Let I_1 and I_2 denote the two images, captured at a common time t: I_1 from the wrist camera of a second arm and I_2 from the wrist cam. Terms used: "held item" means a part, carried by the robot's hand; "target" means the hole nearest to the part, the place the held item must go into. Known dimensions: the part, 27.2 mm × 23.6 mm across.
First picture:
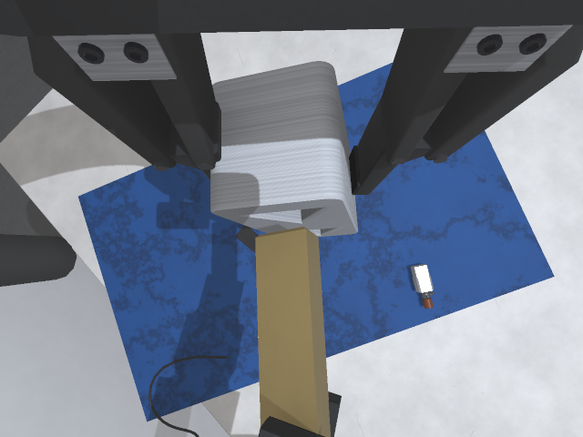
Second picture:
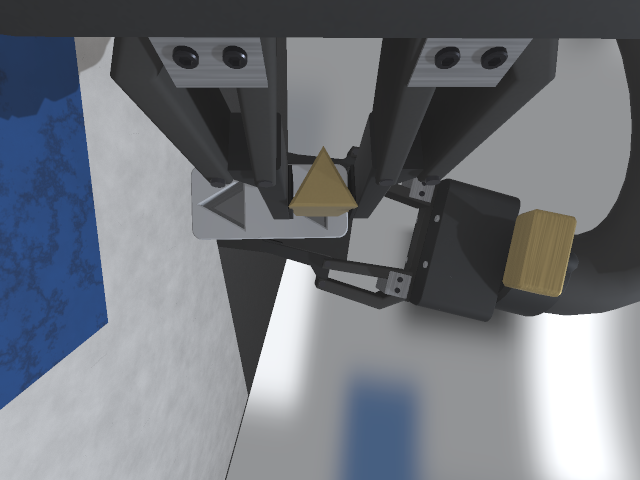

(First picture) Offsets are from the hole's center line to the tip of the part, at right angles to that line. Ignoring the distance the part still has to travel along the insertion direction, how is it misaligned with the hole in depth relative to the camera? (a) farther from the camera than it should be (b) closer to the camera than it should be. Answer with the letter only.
b
